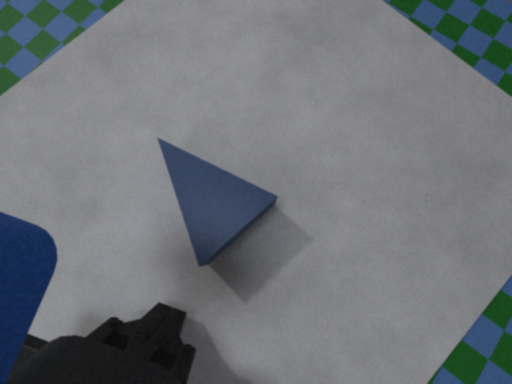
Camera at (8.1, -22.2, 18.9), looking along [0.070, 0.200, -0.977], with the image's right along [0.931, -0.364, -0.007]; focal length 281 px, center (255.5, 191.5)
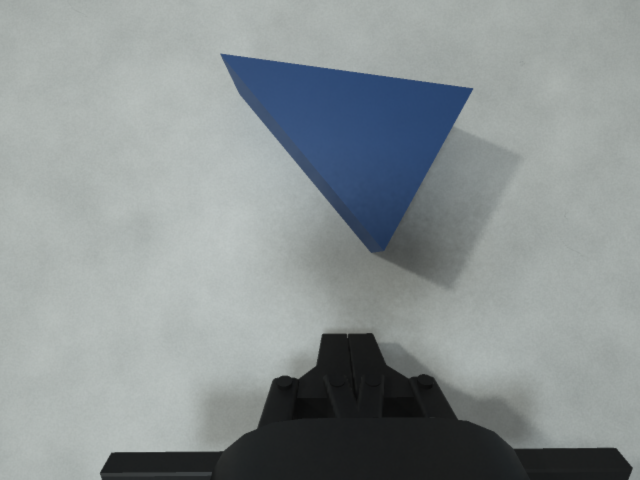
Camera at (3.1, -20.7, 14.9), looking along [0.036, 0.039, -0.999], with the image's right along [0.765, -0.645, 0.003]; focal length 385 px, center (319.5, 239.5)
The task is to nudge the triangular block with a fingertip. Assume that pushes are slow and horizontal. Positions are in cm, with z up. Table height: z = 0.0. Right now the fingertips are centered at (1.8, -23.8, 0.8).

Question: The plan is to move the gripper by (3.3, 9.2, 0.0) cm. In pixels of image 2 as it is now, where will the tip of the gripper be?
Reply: (256, 102)

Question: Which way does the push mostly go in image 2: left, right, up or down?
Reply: up

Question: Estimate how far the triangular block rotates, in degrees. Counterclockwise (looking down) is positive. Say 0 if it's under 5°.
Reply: -11

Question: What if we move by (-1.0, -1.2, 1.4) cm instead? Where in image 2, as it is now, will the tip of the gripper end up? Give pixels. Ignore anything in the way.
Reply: (352, 408)
